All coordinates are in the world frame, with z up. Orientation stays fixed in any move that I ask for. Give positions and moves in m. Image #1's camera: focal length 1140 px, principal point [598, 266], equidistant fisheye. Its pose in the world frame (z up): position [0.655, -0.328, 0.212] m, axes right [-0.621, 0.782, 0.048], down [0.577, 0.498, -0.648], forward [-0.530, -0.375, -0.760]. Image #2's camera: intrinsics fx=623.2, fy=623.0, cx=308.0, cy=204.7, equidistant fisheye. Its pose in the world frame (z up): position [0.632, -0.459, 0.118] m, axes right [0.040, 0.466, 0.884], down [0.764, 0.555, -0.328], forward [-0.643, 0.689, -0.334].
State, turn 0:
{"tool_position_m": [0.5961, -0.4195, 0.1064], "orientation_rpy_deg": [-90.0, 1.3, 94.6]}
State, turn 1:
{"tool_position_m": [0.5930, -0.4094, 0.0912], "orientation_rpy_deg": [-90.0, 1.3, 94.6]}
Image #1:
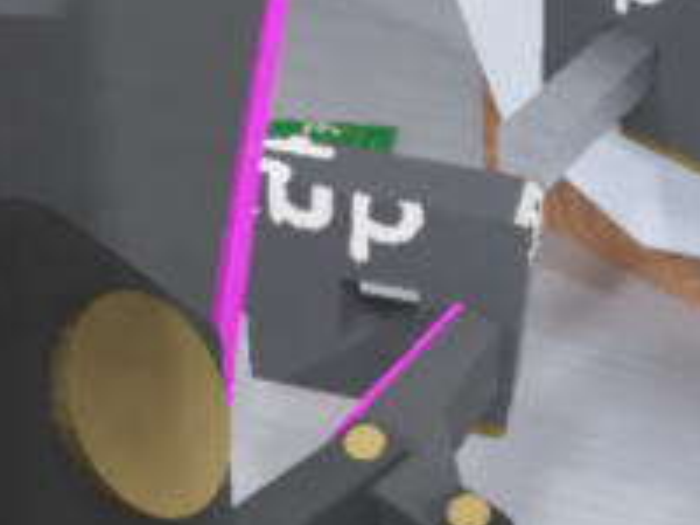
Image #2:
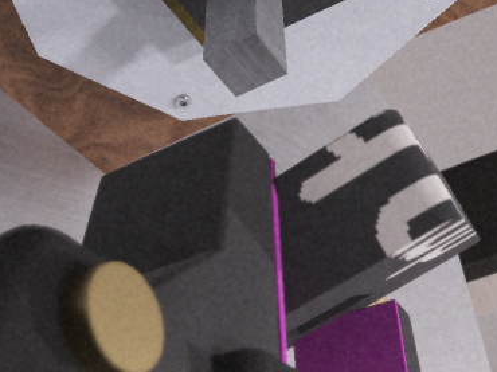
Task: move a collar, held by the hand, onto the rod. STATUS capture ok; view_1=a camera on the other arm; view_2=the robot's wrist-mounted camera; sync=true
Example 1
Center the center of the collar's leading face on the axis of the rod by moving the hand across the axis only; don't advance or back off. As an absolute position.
[0.5931, -0.4105, 0.0875]

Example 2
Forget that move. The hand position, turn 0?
[0.5961, -0.4195, 0.1064]
